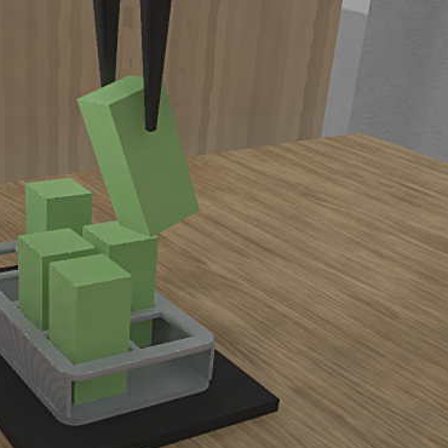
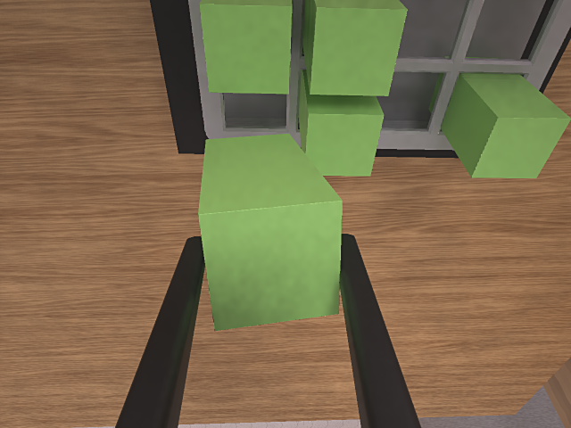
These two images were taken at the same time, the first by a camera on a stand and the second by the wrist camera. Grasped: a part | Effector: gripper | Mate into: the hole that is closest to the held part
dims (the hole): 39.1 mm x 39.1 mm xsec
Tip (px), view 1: (158, 218)
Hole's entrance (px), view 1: (151, 328)
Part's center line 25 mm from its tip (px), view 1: (147, 180)
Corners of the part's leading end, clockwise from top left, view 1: (119, 225), (166, 200), (199, 210), (150, 237)
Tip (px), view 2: (251, 175)
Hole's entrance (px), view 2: (255, 101)
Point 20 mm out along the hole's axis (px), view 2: (253, 117)
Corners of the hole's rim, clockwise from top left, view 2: (220, 68), (288, 70), (286, 130), (225, 129)
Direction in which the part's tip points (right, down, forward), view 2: [-0.16, -0.40, 0.90]
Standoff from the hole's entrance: 76 mm
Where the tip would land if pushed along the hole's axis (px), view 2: (257, 101)
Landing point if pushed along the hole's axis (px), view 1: (151, 327)
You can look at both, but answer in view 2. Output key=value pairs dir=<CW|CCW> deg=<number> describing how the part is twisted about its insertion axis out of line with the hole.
dir=CCW deg=2
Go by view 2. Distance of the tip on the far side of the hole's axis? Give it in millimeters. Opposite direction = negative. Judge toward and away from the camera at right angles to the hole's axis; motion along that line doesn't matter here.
0
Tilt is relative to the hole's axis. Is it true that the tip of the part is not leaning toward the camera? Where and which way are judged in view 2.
Yes
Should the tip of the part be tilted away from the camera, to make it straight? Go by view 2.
No
